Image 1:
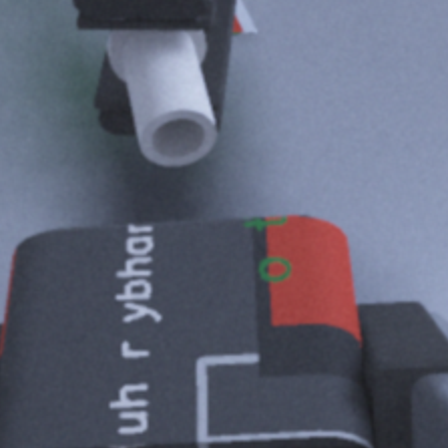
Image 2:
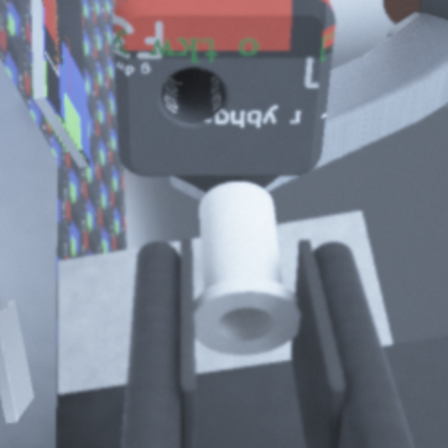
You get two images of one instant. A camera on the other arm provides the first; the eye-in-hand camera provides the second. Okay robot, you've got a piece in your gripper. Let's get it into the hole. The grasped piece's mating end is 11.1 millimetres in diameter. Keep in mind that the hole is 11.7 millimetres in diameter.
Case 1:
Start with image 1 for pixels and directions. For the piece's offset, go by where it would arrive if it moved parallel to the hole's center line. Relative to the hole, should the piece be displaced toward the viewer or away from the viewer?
Away from the viewer
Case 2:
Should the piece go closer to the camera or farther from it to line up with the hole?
Farther
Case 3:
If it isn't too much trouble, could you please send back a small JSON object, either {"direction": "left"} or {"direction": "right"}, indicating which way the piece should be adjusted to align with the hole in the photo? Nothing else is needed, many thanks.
{"direction": "right"}
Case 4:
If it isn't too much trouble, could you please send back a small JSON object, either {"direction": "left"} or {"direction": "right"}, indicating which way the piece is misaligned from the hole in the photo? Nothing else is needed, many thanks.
{"direction": "left"}
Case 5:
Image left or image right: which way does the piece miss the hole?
Image left
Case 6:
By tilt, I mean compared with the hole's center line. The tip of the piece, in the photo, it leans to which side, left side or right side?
right
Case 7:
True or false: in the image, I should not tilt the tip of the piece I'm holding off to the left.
False
